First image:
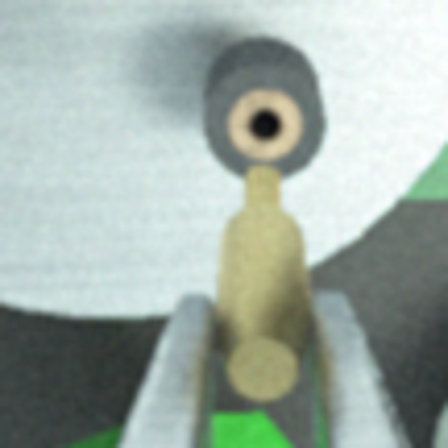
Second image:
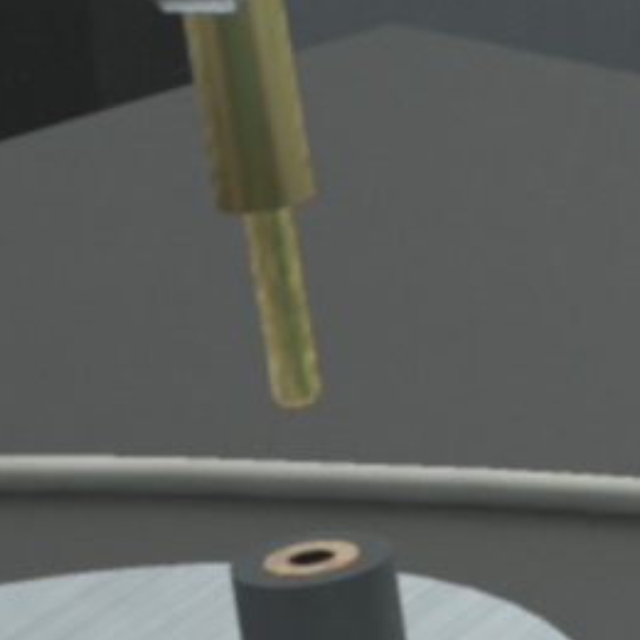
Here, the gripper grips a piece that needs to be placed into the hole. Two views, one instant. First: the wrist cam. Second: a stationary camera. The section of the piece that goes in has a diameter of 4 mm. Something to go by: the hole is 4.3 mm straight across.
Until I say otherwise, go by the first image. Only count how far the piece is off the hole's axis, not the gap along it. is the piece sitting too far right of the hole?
no

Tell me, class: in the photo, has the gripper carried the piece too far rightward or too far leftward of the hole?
It has carried it too far leftward.

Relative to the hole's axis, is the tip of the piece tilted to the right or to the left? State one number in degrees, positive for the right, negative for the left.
1

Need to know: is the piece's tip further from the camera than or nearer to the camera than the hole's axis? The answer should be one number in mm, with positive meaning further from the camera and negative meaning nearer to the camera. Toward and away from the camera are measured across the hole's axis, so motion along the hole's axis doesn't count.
2

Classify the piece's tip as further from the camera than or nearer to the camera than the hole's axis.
Further

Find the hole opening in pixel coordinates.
(265, 125)

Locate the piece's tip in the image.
(262, 181)

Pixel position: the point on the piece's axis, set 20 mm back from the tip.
(262, 253)

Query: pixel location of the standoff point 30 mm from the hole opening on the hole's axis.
(272, 219)

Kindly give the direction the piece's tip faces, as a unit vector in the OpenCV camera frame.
[-0.02, -0.41, 0.91]

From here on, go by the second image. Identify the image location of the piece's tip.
(298, 401)

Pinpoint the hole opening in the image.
(311, 558)

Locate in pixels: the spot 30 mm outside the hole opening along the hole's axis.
(260, 224)

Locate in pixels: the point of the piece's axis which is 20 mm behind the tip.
(260, 176)

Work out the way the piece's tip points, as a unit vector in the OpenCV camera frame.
[0.11, 0.93, 0.35]

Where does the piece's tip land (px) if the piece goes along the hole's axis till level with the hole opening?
(322, 561)

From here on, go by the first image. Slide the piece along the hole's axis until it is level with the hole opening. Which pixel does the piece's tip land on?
(259, 138)

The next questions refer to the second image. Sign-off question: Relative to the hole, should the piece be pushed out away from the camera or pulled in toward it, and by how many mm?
Out away from the camera, 1 mm

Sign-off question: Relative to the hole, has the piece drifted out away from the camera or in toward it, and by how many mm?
In toward the camera, 1 mm

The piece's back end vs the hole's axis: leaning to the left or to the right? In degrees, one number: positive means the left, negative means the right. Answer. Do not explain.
1

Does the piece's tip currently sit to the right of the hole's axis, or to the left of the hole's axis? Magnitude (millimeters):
1 mm right

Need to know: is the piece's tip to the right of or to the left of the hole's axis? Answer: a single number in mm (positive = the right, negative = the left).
1
